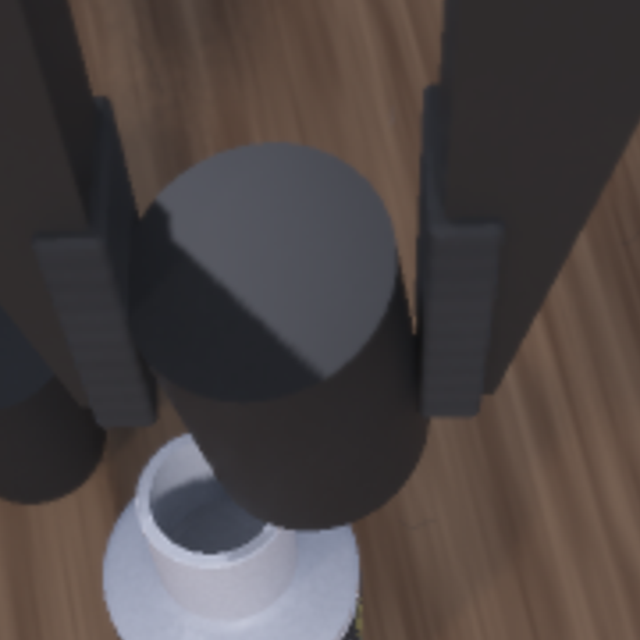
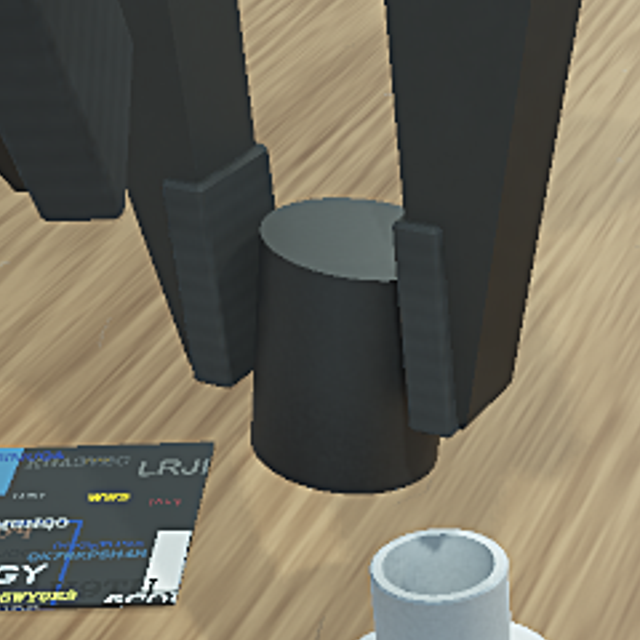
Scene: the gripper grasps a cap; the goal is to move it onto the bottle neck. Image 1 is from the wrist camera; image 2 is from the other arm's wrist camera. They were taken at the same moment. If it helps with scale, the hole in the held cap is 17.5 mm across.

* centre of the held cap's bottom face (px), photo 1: [316, 424]
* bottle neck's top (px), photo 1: [212, 495]
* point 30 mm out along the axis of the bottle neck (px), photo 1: [168, 315]
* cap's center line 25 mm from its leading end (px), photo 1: [257, 273]
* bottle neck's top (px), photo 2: [438, 563]
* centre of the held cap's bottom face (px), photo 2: [344, 448]
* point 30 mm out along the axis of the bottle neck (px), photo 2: [421, 325]
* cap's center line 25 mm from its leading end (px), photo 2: [361, 240]
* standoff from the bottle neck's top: 13 mm
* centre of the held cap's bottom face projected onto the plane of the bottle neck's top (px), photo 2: [354, 542]
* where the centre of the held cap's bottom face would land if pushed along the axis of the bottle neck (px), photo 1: [322, 491]
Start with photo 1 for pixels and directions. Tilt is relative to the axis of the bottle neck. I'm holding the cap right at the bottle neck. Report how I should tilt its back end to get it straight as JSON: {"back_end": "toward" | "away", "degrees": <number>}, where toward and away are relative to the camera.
{"back_end": "away", "degrees": 4}
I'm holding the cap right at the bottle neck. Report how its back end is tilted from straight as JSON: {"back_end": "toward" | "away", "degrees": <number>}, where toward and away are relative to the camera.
{"back_end": "toward", "degrees": 4}
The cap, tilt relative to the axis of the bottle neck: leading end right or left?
right
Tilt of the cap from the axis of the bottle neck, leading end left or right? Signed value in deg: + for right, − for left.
9
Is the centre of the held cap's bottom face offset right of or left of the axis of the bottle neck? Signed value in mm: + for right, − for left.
11
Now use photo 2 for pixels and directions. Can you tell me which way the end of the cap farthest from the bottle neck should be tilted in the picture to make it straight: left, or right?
Left
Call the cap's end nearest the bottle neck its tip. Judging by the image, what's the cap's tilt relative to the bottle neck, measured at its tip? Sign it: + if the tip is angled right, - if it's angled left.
-9°
